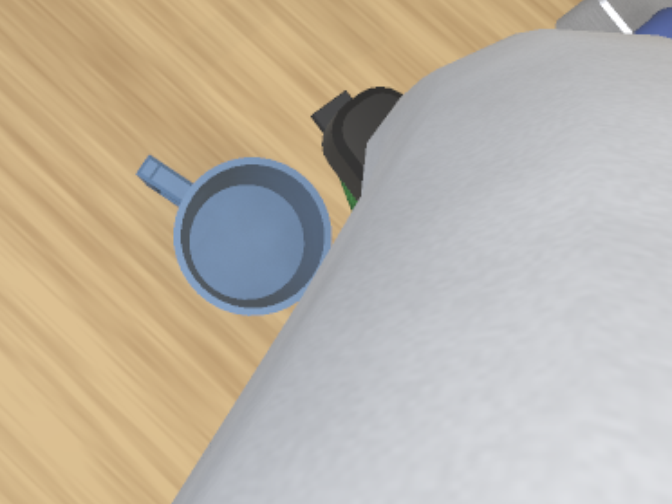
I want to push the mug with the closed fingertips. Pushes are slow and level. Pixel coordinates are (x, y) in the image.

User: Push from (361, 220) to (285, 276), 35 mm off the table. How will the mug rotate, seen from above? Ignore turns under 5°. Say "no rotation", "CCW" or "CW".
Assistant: CW
